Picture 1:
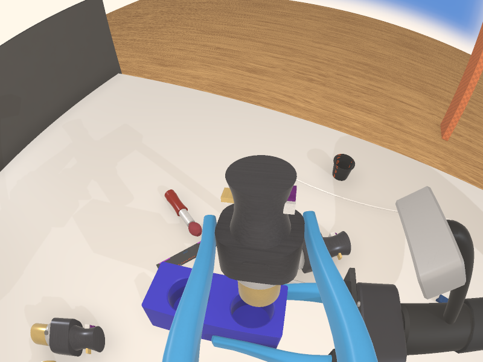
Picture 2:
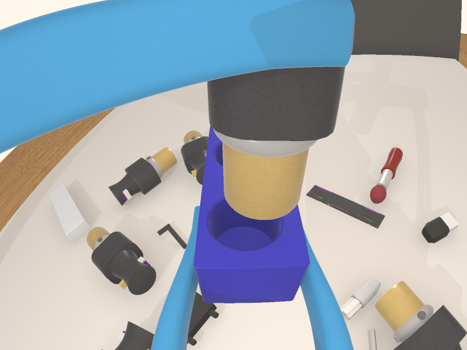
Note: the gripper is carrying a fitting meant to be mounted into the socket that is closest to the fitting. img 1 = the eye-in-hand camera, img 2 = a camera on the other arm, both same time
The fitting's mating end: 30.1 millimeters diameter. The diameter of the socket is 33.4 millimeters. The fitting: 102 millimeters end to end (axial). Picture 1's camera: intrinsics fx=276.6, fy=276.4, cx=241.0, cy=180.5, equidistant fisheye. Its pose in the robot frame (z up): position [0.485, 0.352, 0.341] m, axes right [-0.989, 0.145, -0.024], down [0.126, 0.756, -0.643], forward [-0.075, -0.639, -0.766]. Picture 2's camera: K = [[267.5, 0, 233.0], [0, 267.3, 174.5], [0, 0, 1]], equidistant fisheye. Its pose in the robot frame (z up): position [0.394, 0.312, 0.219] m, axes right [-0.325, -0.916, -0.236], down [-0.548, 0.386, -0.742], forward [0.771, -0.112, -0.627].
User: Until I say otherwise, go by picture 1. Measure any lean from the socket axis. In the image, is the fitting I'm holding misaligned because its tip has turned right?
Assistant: Yes
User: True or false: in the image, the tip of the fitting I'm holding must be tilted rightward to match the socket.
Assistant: False
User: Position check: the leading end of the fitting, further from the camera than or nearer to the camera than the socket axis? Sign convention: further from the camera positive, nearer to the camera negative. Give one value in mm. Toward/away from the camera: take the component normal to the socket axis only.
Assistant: 6.0
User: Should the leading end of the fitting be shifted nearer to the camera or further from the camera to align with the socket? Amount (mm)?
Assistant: 6.0 mm nearer
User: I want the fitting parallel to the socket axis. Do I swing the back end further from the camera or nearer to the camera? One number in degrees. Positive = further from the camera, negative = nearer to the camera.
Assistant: -0.2
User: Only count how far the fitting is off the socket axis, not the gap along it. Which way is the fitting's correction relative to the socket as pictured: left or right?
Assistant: Left
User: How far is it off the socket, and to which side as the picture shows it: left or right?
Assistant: 2.9 mm to the right
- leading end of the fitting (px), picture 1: (259, 290)
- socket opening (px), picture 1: (252, 307)
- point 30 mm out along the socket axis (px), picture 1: (255, 288)
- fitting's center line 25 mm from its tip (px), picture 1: (259, 270)
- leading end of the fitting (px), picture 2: (261, 193)
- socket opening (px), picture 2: (245, 219)
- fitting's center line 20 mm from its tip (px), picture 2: (265, 151)
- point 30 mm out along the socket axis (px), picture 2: (247, 168)
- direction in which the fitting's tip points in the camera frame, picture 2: [0.01, 0.80, 0.60]
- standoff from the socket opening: 18.9 mm
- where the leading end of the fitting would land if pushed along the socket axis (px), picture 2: (259, 223)
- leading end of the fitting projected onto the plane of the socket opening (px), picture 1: (257, 301)
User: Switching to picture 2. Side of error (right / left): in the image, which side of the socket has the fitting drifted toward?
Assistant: Right
